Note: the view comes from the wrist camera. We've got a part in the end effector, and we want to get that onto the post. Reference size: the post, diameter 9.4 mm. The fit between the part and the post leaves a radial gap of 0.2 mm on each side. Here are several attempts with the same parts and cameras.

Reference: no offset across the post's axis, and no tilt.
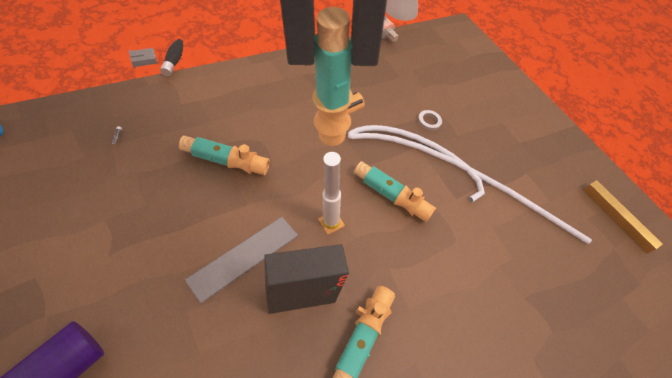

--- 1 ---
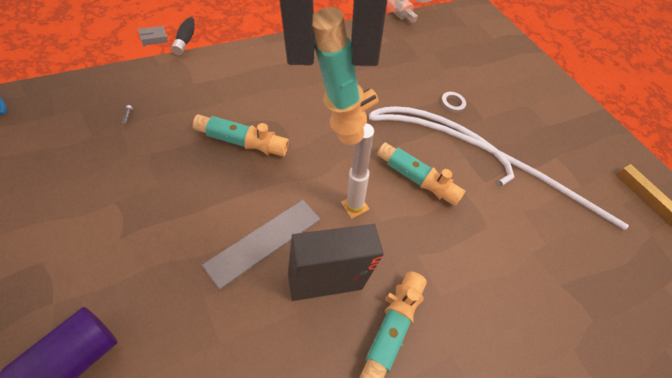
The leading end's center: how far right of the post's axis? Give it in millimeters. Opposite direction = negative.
-6.7

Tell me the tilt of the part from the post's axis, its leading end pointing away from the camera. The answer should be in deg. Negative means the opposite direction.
1.3

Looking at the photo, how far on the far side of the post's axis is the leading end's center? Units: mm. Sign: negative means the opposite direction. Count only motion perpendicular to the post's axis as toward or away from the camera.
-4.1
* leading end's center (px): (351, 134)
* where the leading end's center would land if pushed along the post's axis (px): (351, 135)
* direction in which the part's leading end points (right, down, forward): [0.16, 0.47, 0.87]

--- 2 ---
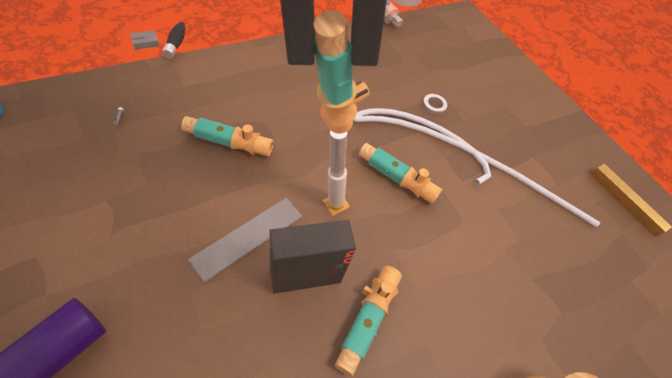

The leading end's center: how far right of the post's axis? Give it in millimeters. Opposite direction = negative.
0.4

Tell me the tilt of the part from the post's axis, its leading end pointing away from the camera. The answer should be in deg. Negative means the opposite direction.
8.8

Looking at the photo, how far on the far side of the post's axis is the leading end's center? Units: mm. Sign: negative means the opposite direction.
-2.6
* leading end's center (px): (339, 122)
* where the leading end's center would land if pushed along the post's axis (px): (339, 135)
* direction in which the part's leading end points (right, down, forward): [0.06, 0.34, 0.94]

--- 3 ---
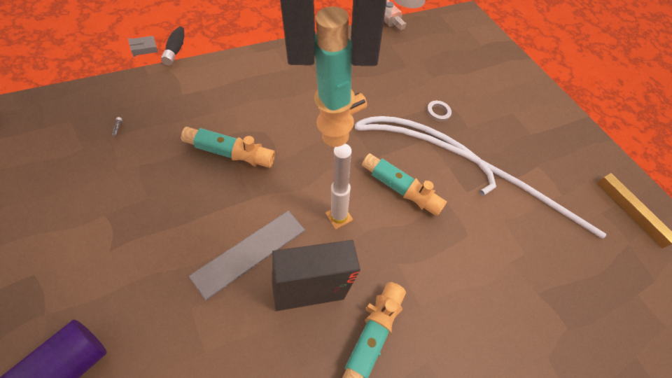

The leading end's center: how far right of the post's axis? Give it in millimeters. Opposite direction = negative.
-4.0

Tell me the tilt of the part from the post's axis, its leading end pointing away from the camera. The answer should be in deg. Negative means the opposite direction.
-2.0

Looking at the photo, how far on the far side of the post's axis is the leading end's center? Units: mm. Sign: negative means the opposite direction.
0.8
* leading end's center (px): (335, 136)
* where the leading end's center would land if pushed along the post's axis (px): (335, 149)
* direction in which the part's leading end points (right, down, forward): [0.02, 0.49, 0.87]

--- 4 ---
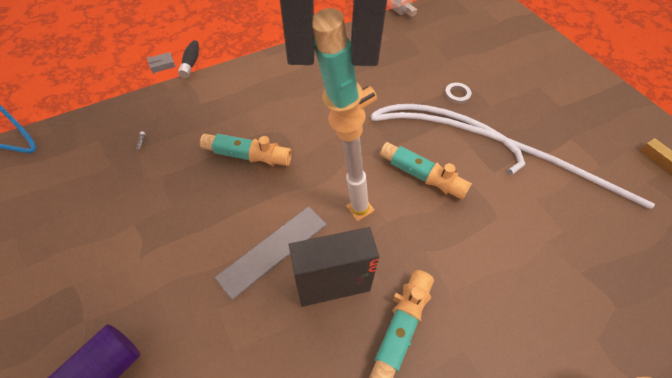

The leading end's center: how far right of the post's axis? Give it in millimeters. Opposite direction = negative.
-0.1

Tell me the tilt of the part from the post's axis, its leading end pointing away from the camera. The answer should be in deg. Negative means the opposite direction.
2.3

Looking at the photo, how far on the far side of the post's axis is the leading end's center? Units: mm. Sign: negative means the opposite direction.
0.0
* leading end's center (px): (349, 130)
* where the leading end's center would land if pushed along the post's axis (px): (350, 136)
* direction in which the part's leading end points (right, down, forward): [0.14, 0.43, 0.89]

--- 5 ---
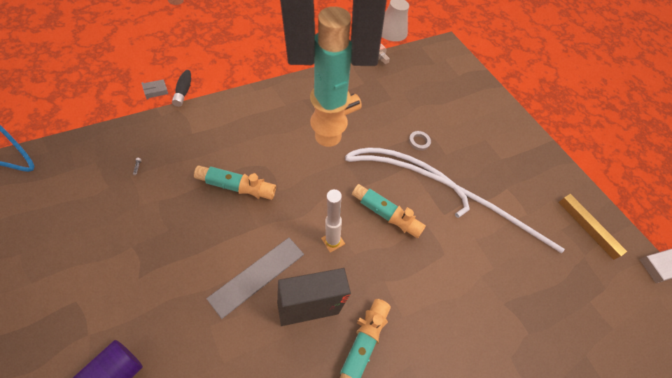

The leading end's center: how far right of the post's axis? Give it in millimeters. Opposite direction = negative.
-3.7

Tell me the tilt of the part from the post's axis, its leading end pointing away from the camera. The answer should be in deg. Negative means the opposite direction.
-2.5

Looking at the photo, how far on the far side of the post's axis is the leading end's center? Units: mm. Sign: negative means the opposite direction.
3.2
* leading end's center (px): (328, 136)
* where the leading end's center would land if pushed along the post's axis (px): (328, 191)
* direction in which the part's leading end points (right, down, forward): [-0.05, 0.49, 0.87]

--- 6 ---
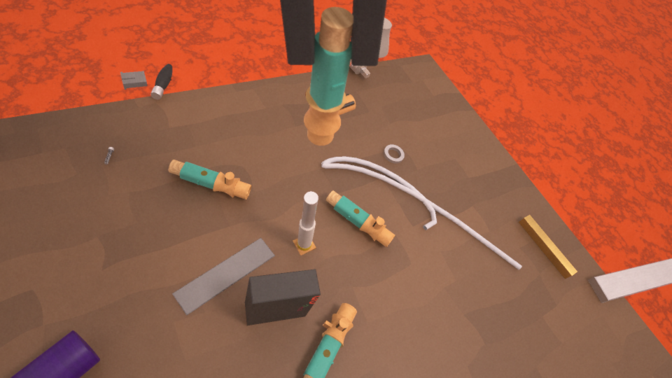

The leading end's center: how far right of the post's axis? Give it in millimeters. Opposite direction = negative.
0.0

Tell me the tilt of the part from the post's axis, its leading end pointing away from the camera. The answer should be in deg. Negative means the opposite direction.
-0.2

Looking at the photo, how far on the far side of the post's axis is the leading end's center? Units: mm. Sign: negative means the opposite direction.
0.0
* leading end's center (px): (320, 135)
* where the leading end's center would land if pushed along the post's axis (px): (311, 197)
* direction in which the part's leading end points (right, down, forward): [-0.12, 0.48, 0.87]

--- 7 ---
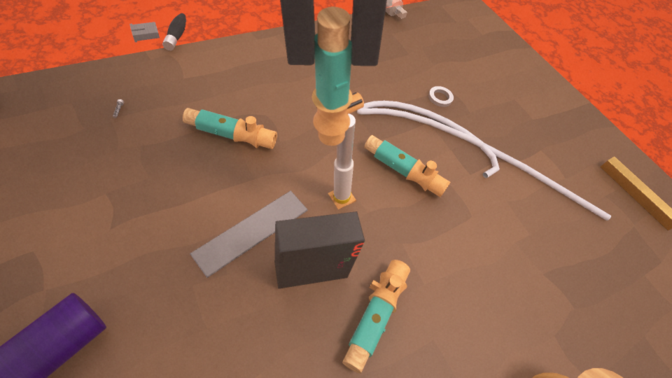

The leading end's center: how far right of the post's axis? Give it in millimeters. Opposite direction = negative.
-7.5

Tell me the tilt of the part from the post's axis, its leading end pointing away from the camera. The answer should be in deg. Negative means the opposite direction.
0.0

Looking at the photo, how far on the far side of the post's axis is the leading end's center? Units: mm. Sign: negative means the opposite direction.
-11.7
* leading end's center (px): (331, 135)
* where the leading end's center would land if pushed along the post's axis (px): (331, 138)
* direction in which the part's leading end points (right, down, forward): [-0.02, 0.48, 0.88]
